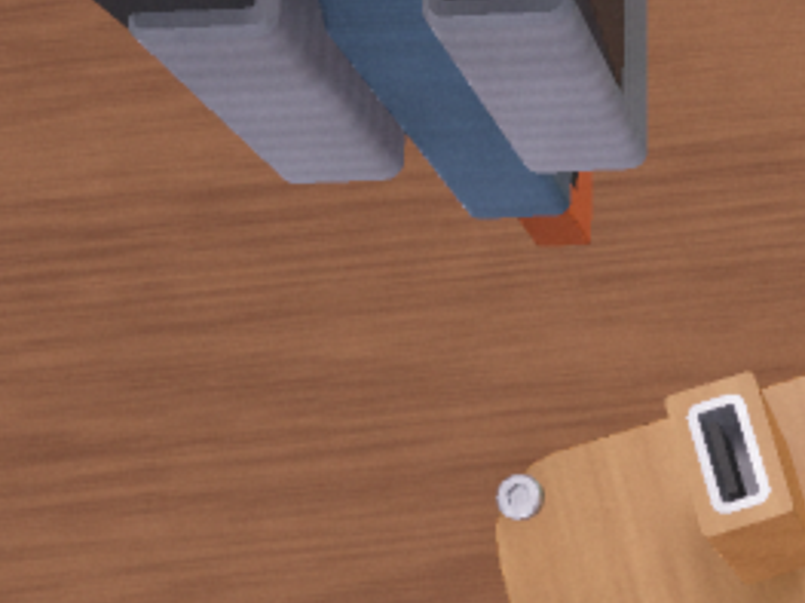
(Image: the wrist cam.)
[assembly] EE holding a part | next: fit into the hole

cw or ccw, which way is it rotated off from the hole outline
cw
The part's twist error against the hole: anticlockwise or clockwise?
The twist error is clockwise.
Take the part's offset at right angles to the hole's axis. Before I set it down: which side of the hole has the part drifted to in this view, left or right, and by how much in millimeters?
Left, 0.9 millimeters
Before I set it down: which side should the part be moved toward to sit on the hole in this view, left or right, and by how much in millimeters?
Right, 0.9 millimeters
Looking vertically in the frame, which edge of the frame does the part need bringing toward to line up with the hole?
The bottom edge
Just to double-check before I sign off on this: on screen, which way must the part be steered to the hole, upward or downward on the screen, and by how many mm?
Downward, 2.6 mm
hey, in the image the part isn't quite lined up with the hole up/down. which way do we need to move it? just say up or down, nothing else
down
